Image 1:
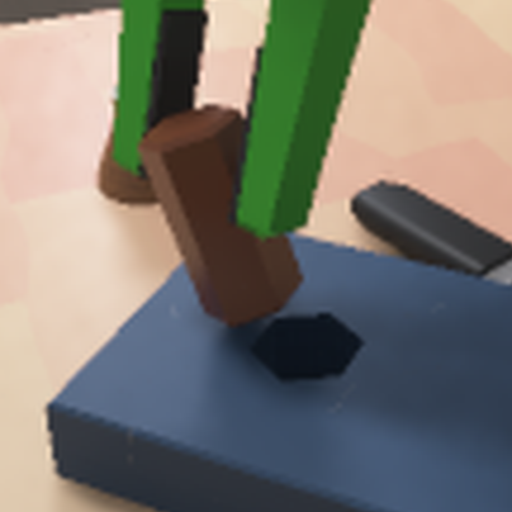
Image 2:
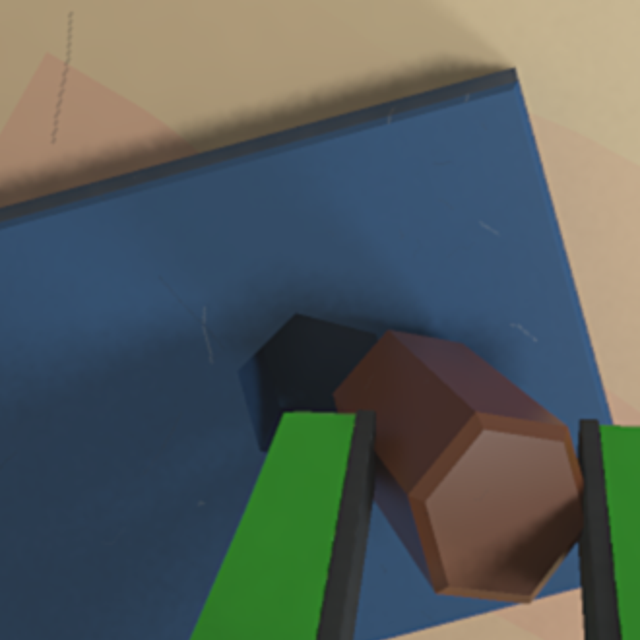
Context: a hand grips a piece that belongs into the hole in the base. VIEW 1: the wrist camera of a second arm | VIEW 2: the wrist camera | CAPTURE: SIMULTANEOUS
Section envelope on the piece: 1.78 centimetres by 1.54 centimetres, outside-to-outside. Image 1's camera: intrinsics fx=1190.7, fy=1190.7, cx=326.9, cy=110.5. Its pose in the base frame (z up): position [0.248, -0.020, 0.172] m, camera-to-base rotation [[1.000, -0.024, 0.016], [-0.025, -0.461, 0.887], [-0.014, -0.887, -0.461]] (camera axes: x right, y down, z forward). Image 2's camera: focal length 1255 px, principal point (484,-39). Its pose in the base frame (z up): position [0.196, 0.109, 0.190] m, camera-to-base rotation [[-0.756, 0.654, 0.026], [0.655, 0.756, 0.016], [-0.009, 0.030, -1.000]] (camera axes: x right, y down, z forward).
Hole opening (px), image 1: (306,346)
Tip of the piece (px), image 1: (256,302)
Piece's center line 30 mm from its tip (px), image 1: (194,143)
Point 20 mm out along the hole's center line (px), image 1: (304,245)
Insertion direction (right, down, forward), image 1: [0.01, 0.89, 0.46]
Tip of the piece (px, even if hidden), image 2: (406,403)
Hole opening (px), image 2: (317,392)
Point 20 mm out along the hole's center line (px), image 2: (289,467)
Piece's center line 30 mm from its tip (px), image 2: (493,497)
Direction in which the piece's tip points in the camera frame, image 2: [-0.32, 0.05, 0.95]
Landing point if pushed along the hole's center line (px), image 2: (409,388)
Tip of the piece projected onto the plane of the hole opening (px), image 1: (257,322)
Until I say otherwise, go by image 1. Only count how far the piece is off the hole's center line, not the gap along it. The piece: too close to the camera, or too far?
Too far
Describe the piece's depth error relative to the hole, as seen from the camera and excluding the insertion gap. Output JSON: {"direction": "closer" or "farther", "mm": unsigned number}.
{"direction": "farther", "mm": 6.9}
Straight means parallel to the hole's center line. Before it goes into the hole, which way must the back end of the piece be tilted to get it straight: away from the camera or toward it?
The back end must be tilted 10° toward the camera.
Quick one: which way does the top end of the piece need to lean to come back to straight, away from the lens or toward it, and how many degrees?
Toward the lens, 10°
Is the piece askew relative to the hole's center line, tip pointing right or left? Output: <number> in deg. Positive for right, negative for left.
17
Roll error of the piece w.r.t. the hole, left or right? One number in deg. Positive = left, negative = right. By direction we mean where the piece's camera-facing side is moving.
0
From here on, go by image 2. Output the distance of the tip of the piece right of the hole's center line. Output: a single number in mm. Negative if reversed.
10.1
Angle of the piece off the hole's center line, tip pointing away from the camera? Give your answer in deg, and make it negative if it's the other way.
10
